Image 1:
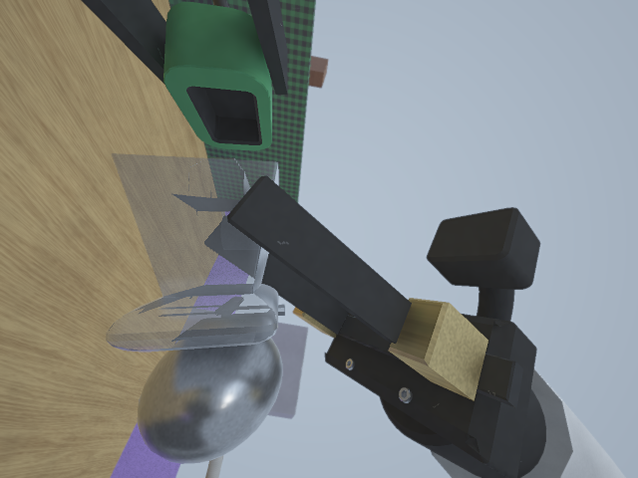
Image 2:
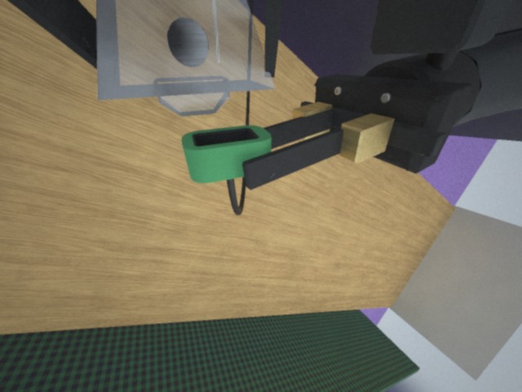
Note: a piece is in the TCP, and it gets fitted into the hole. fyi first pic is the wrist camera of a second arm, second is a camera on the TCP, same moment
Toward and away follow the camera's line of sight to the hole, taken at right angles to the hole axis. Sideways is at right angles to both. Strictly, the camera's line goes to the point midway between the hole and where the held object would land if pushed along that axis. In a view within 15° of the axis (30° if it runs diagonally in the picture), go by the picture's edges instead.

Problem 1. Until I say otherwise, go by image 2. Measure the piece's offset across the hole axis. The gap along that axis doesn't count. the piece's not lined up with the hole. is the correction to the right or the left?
to the right
